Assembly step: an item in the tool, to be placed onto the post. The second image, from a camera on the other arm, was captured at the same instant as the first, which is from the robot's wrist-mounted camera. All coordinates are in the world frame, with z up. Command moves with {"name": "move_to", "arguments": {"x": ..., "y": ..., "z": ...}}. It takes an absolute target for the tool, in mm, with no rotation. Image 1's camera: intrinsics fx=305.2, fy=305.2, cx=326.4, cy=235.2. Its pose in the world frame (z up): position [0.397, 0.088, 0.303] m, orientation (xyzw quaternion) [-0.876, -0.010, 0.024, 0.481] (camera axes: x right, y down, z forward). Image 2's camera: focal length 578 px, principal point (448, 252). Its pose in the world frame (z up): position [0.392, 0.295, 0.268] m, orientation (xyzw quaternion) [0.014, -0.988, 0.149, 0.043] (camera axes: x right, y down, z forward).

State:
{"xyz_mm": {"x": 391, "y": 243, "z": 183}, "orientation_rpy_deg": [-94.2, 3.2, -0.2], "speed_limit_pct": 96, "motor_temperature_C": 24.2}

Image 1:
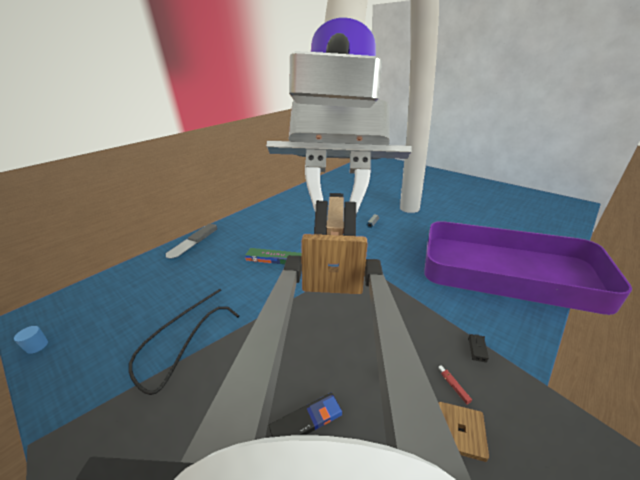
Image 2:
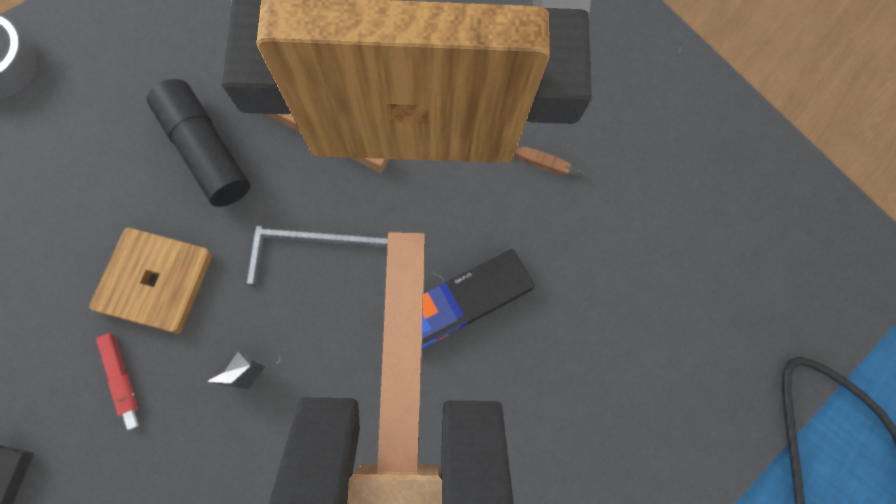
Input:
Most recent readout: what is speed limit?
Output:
96%

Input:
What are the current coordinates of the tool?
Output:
{"x": 391, "y": 243, "z": 183}

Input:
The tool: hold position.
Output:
{"name": "move_to", "arguments": {"x": 391, "y": 243, "z": 183}}
